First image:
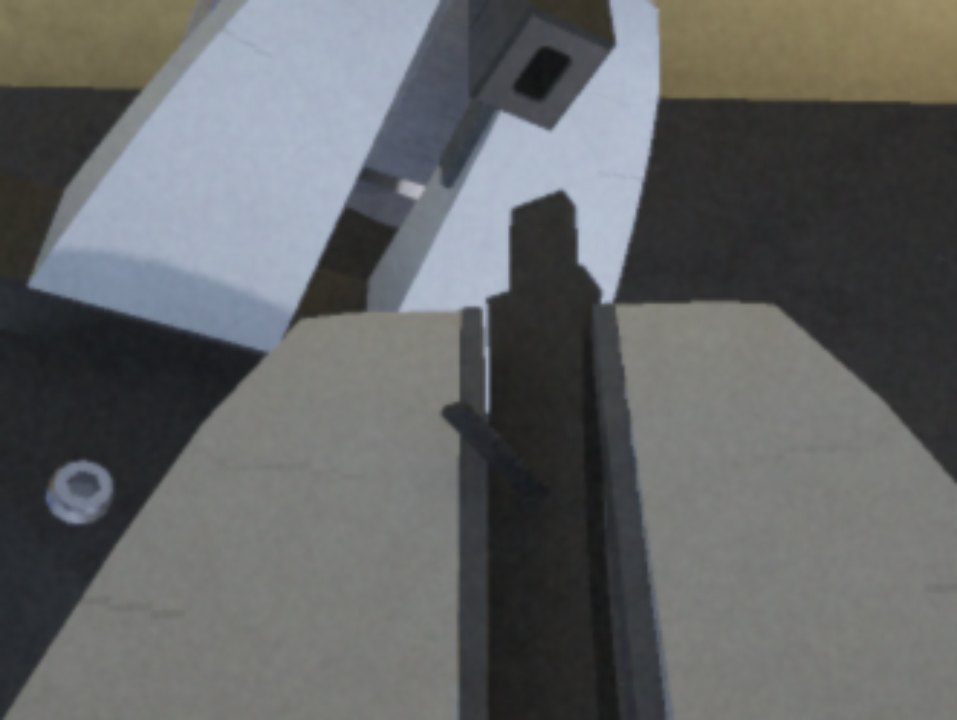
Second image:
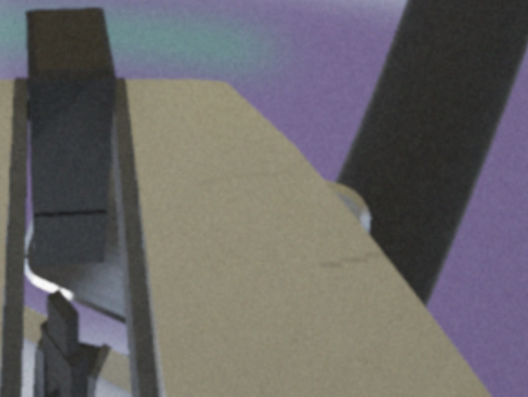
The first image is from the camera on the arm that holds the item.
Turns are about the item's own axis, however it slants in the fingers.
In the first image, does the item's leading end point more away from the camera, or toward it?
away
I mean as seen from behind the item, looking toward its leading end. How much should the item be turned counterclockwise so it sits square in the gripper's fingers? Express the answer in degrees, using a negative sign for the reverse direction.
-28.0
